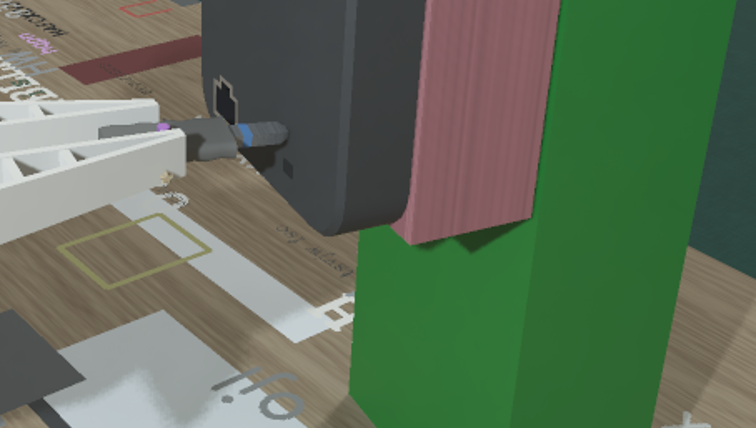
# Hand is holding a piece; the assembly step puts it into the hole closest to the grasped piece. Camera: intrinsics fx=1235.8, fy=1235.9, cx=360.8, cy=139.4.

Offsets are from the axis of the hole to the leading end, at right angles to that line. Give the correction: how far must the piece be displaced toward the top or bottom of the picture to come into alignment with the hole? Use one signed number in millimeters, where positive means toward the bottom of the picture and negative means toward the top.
+7.8 mm

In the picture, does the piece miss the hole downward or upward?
It misses upward in the picture.

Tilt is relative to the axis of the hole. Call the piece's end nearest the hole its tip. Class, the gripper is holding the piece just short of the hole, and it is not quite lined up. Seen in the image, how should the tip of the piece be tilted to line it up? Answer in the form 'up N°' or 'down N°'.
up 4.4°

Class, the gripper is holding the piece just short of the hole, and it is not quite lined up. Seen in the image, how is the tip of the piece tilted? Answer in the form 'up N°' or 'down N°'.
down 4.4°

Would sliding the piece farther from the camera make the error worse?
No

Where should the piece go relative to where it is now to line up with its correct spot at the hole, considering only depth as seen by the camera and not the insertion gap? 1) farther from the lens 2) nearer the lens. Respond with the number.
1

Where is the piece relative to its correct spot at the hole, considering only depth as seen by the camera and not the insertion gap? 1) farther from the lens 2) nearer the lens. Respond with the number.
2
